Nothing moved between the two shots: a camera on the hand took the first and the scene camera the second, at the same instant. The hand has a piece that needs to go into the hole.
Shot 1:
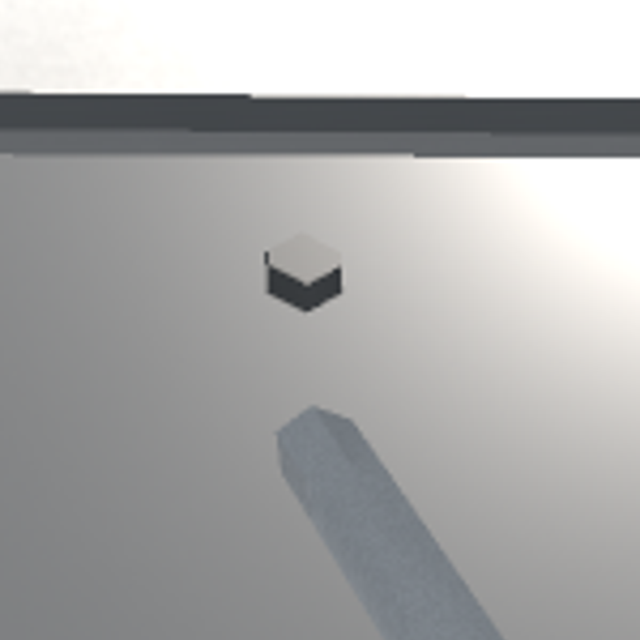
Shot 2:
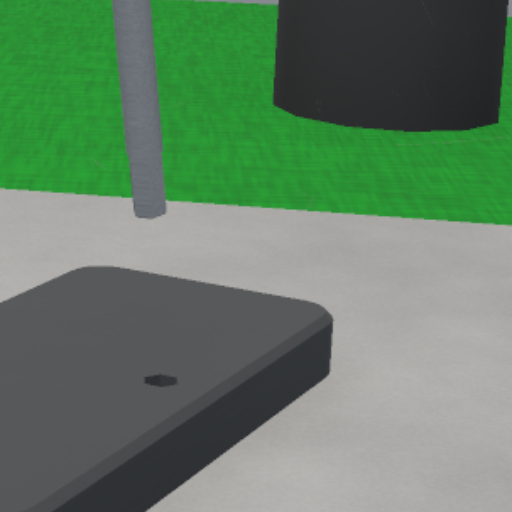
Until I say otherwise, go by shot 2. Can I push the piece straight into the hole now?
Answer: Not yet. Swing the piece's back end 7.0 degrees right and 11.7 degrees to the far side, pivoting on its tip. Twist it 3.7 degrees clockwise, as seen from its back end. Move the piece 2.8 mm right. Then slide it straight in.
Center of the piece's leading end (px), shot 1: (315, 444)
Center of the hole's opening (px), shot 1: (303, 273)
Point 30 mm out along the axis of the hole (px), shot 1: (297, 427)
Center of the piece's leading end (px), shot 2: (150, 212)
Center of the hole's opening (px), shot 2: (161, 380)
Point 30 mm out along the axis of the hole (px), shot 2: (170, 187)
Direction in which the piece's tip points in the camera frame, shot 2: [0.04, 0.92, 0.39]
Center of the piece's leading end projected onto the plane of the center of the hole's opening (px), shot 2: (142, 379)
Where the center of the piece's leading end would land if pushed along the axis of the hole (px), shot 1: (319, 310)
